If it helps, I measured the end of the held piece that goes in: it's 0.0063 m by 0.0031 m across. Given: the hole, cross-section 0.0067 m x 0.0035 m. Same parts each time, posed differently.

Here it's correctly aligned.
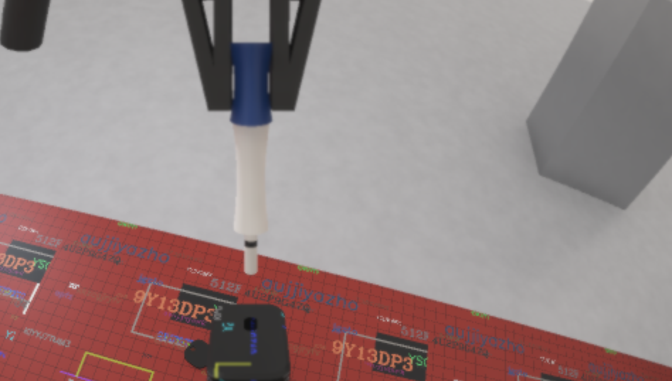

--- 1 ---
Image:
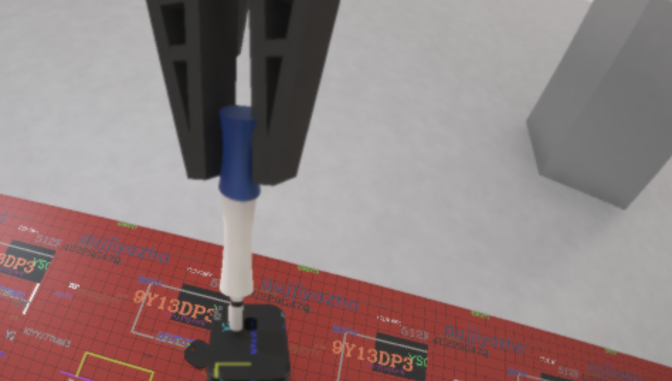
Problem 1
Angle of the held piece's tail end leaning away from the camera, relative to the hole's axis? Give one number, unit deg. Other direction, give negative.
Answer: -2
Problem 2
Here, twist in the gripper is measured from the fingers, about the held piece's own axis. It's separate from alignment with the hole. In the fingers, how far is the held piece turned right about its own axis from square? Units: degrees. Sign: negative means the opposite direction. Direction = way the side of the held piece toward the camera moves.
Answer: +32
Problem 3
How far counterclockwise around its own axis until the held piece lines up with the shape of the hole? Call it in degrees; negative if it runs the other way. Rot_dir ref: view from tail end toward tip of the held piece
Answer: -6
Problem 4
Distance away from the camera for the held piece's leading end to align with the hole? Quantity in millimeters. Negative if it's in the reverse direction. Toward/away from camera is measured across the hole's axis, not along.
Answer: +2.0
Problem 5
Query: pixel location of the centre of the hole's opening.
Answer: x=250, y=323

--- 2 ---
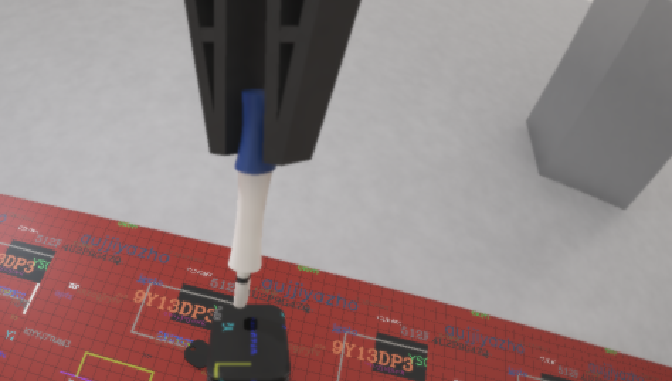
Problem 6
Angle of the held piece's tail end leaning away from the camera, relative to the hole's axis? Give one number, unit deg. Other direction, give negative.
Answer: +1
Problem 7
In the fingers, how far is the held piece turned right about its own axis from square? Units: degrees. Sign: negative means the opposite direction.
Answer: +24
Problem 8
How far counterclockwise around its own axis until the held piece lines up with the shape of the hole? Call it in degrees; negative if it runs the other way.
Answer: +13
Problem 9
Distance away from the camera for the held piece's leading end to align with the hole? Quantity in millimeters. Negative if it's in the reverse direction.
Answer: -3.0
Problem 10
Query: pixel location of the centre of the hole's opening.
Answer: x=250, y=323

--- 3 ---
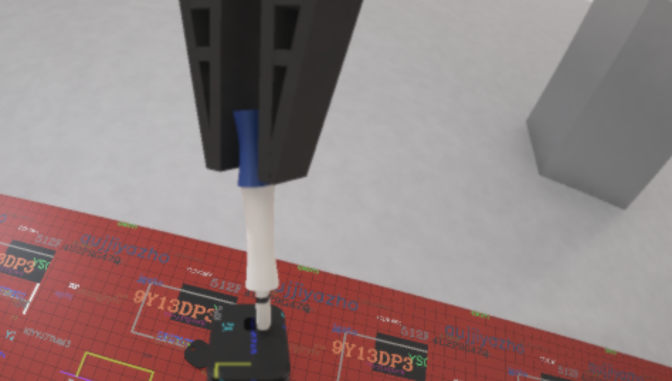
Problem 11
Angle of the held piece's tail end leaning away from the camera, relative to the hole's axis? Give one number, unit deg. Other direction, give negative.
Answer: +10
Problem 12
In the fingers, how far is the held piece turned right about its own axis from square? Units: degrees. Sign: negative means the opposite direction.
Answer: +28
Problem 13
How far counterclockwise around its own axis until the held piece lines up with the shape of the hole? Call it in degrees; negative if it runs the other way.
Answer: +11
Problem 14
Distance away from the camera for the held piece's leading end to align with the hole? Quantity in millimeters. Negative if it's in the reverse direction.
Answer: +1.5
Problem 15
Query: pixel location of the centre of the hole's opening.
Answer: x=250, y=323

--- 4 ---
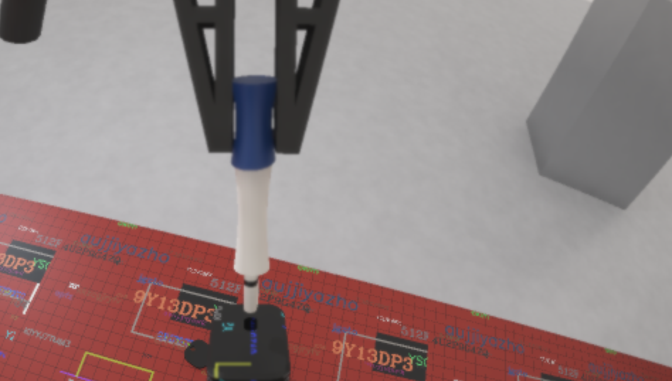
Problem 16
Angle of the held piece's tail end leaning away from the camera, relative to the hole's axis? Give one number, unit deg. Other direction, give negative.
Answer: -2
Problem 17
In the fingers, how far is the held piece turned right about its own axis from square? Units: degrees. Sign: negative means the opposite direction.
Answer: -8
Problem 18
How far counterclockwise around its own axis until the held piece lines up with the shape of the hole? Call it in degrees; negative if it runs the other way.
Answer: +8
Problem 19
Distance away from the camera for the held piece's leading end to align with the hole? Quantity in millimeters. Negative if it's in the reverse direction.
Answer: +5.2
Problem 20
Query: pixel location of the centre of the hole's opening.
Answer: x=250, y=323

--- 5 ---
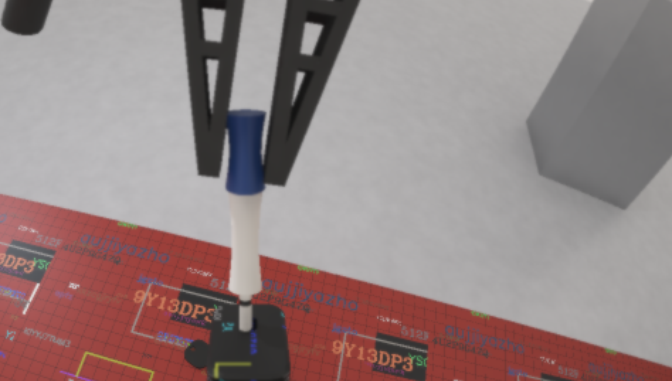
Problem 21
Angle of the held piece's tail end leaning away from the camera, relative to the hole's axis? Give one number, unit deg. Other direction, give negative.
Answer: +4
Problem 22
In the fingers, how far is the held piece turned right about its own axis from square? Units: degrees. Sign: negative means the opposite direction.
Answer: 0
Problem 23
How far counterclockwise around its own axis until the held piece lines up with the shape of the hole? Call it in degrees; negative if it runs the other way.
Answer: 0
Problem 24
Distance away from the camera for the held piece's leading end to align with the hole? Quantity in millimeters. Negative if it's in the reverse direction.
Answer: +1.2
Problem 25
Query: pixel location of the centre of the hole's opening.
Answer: x=250, y=323

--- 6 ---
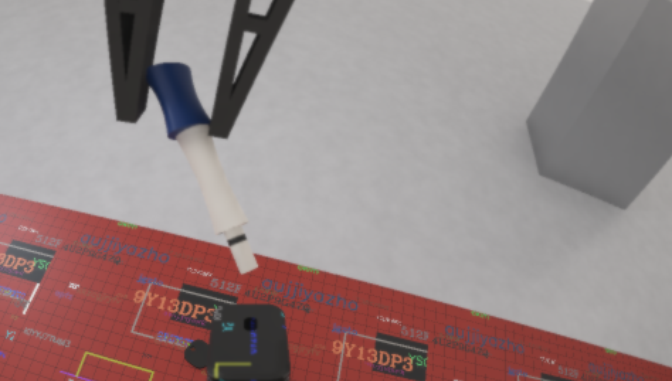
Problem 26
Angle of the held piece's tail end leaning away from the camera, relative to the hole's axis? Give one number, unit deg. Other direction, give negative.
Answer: +24
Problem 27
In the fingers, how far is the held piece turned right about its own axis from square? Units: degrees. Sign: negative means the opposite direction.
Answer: -34
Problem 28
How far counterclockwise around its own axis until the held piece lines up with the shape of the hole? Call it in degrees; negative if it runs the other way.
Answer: +22
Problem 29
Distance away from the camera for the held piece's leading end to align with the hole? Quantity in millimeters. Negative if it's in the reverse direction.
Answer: +2.7
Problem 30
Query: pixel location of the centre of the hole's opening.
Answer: x=250, y=323

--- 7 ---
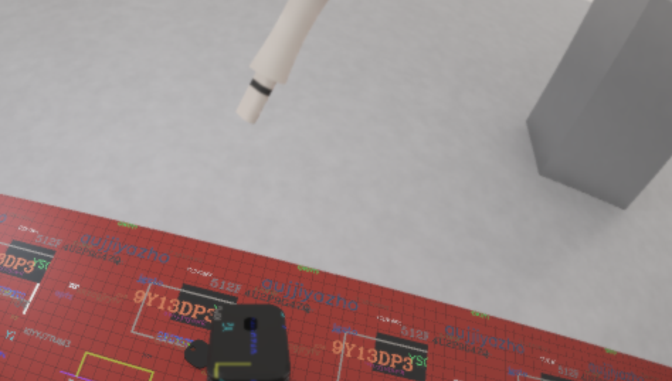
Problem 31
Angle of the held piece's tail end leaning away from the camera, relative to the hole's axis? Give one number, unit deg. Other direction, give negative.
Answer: -5
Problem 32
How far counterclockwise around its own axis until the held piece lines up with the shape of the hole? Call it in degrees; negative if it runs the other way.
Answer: -32
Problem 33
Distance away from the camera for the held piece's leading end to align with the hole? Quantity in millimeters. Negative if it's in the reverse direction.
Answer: -1.5
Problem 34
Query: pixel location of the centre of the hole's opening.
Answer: x=250, y=323
